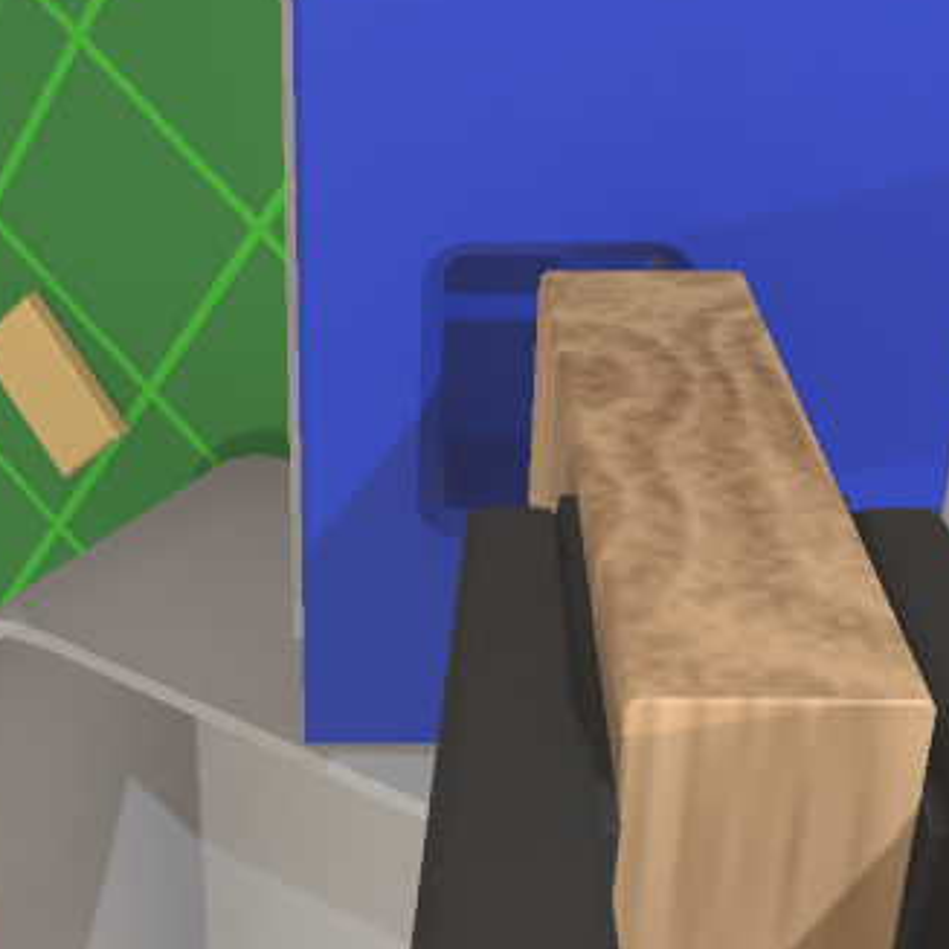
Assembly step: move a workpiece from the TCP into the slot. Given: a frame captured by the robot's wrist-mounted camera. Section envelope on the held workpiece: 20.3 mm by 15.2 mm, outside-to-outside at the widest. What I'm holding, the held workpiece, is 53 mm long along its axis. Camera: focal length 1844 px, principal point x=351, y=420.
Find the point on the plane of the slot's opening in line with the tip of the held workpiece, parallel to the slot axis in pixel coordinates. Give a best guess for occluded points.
x=630, y=384

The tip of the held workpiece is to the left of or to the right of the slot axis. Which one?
Right

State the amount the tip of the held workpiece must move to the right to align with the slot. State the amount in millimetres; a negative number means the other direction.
-6.0

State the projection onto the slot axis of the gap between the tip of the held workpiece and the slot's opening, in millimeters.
1.3

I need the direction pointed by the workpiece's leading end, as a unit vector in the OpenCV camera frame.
[0.01, -0.47, 0.88]

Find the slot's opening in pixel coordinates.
x=553, y=397

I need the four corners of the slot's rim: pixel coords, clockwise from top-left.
x=444, y=263, x=676, y=263, x=654, y=521, x=438, y=520

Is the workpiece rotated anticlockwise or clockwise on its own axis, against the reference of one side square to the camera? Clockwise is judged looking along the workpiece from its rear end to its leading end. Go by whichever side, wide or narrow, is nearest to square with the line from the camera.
Clockwise

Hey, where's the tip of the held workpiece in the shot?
x=632, y=392

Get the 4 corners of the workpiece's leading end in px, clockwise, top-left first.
x=539, y=269, x=745, y=270, x=720, y=506, x=527, y=506

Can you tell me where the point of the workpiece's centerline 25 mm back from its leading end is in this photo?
x=680, y=567
